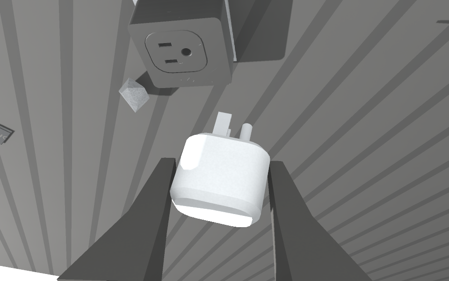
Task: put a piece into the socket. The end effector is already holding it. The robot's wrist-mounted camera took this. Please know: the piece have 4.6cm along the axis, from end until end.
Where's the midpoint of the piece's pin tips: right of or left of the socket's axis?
Right
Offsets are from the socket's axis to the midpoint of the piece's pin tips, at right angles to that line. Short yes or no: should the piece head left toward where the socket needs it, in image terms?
Yes
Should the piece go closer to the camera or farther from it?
Farther
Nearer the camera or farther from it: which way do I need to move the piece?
Farther from it.
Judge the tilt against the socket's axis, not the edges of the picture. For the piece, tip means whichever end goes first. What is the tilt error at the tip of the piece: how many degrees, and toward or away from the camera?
2.6° toward the camera
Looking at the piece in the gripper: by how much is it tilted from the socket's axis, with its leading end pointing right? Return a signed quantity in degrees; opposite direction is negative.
8.1
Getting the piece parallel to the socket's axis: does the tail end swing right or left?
Right
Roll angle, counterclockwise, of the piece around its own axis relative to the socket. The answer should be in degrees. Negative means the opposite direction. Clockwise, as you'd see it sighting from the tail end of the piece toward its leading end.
-9.8
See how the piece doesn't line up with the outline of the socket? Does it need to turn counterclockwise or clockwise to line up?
counterclockwise
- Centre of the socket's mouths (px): (176, 53)
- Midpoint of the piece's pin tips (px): (235, 123)
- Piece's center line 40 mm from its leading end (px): (216, 200)
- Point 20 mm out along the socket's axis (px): (171, 78)
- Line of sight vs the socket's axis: 43.9°
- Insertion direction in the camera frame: [0.07, -0.84, 0.54]
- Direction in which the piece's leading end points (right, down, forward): [0.22, -0.83, 0.51]
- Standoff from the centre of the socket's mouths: 52.9 mm
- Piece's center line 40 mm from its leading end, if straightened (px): (230, 201)
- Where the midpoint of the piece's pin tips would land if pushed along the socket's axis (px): (240, 47)
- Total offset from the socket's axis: 37.8 mm
